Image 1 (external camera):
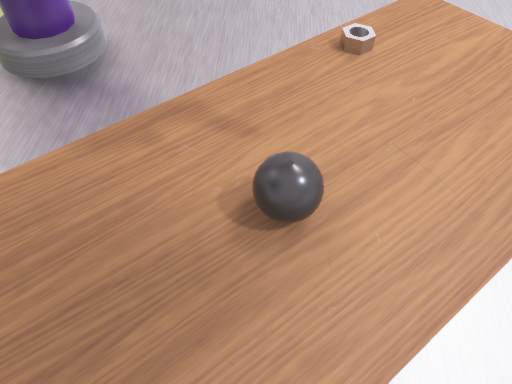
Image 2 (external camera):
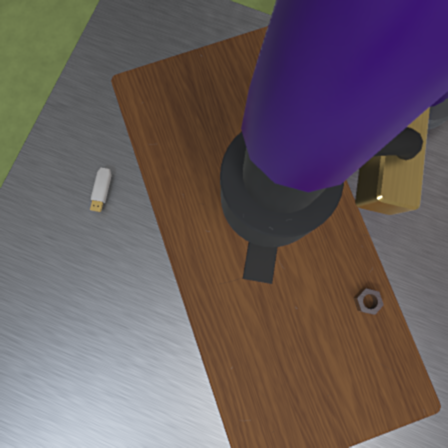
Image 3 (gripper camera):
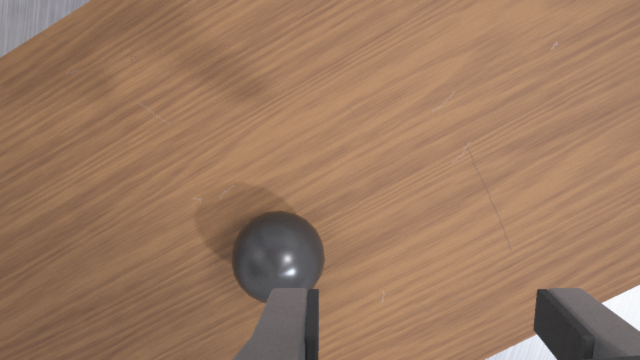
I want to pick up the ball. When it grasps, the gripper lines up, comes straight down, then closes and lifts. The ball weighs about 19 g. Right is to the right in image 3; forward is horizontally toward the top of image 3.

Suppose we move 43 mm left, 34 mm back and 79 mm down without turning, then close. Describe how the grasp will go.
It slips out of the fingers as they lift.

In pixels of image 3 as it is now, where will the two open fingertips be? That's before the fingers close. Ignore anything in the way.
[215, 293] and [339, 293]

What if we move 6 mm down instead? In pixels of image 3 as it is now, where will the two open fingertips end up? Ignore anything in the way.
[319, 297] and [524, 297]
